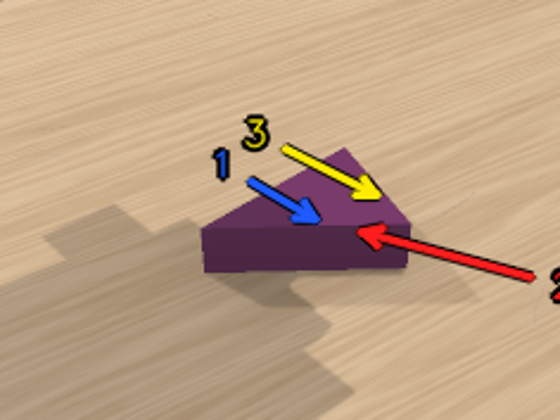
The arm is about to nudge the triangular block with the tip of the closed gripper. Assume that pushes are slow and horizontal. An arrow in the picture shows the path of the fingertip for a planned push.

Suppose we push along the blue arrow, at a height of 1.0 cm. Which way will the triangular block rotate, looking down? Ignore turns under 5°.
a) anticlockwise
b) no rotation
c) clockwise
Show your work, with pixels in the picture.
The push goes from [251, 181] to [315, 219].
In the picture, it goes mostly right.
The center of mass is at [319, 220].
The push's line passes through the center of mass.
Pushing right, through the center of mass, slides it with almost no turn.
Answer: b
